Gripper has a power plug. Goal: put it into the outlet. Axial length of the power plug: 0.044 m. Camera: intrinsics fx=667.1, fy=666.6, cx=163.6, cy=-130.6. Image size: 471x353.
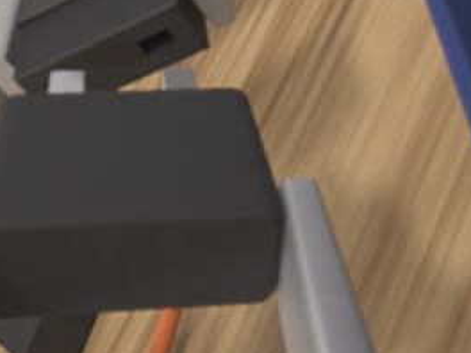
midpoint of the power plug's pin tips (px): [123, 77]
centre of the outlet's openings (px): [110, 65]
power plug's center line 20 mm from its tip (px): [126, 146]
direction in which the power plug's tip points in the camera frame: [-0.08, -0.30, 0.95]
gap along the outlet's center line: 2.5 mm
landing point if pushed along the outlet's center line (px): [123, 68]
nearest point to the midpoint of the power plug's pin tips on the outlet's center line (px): [110, 74]
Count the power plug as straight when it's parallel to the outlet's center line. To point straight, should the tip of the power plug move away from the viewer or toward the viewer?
toward
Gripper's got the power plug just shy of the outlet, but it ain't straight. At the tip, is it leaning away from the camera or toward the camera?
Away
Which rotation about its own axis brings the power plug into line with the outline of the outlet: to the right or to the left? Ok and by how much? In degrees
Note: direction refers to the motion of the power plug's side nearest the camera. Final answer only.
32° left
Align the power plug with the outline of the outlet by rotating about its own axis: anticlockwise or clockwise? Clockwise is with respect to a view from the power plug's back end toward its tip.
anticlockwise
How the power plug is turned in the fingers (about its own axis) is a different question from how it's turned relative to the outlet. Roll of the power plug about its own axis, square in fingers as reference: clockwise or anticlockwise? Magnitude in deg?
0°
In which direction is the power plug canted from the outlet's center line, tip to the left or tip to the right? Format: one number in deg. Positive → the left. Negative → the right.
2
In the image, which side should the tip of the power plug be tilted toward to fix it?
Right
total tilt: 10°
